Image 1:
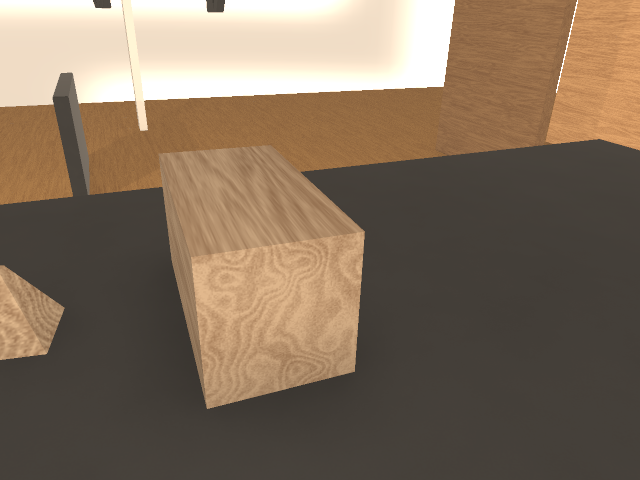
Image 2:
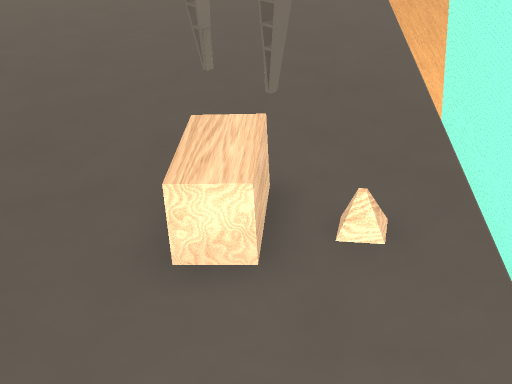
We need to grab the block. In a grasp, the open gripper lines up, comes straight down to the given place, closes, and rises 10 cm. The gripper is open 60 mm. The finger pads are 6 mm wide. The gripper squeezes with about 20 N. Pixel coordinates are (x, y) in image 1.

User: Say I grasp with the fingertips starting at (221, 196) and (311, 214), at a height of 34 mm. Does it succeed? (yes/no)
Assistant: no
